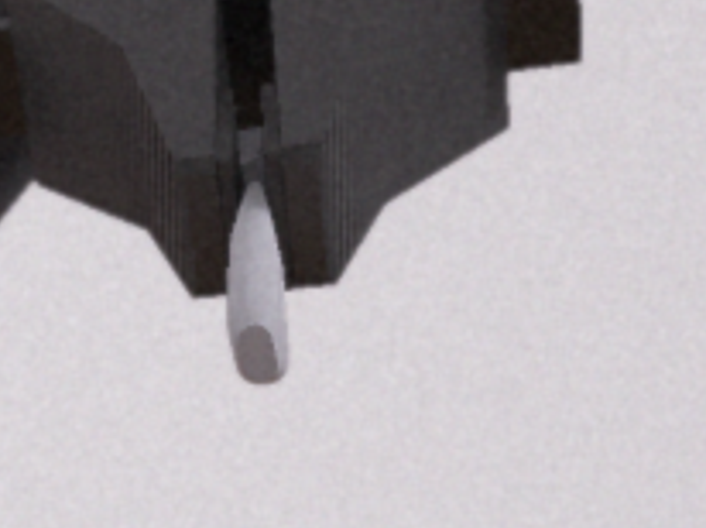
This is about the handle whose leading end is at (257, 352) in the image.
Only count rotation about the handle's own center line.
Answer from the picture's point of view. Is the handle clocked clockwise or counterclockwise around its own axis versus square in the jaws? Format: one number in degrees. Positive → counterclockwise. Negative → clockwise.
6
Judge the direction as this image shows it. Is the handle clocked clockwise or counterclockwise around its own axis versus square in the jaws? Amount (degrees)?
counterclockwise, 6°
